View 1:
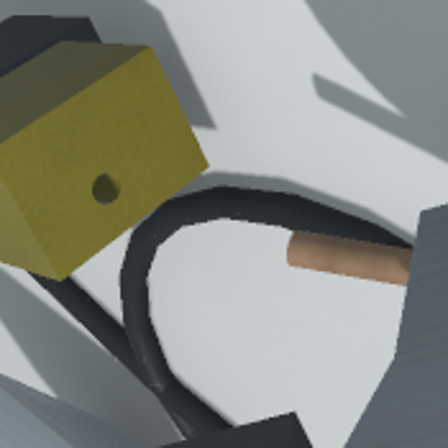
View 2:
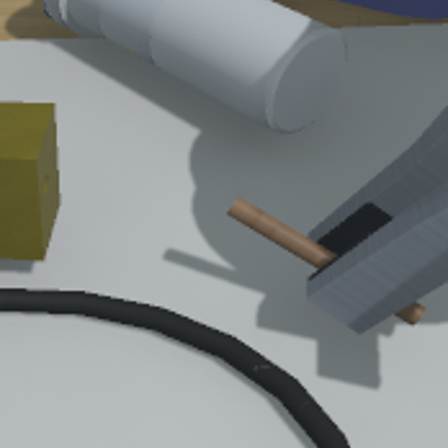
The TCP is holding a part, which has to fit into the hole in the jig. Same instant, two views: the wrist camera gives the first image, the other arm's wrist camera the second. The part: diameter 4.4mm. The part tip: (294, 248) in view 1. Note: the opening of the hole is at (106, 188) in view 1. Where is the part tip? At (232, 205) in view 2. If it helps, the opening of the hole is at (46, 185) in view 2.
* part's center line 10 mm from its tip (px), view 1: (370, 261)
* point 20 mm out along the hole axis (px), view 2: (137, 189)
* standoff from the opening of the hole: 39.9 mm
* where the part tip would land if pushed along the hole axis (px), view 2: (43, 195)
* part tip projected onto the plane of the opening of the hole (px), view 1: (117, 208)
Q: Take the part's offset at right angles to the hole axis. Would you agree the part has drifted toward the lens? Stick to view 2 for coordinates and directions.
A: Yes
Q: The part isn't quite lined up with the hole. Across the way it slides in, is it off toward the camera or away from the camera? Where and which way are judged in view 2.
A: toward
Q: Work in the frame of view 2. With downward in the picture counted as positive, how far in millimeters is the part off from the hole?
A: +2.2 mm
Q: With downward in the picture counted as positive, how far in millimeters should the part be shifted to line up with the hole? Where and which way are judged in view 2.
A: -2.2 mm
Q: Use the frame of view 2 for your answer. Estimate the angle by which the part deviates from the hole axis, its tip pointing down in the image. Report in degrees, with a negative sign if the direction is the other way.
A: -28
